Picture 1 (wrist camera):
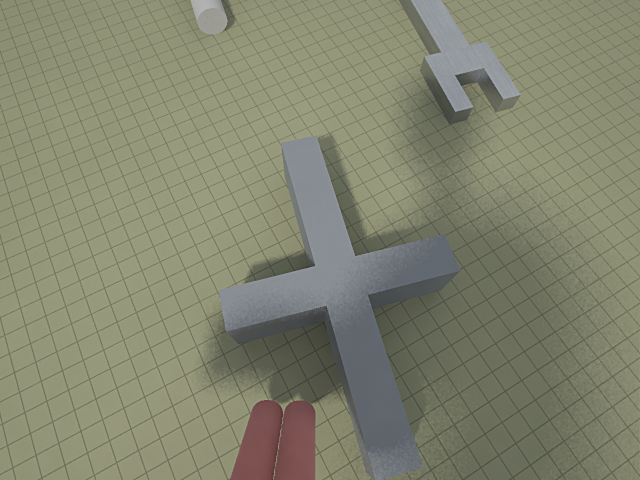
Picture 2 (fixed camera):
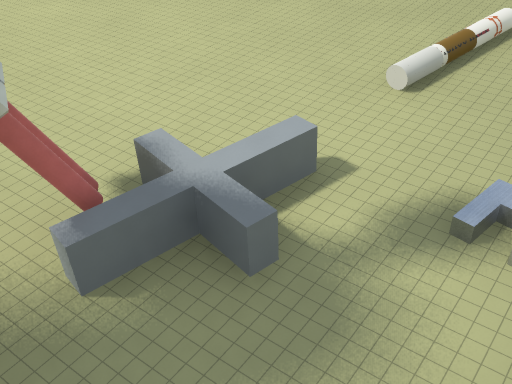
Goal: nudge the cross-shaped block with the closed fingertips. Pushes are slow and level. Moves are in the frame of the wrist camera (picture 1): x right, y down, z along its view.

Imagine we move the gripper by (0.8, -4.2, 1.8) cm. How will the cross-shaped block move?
It slides, and turns clockwise by about 15° (seen from above).
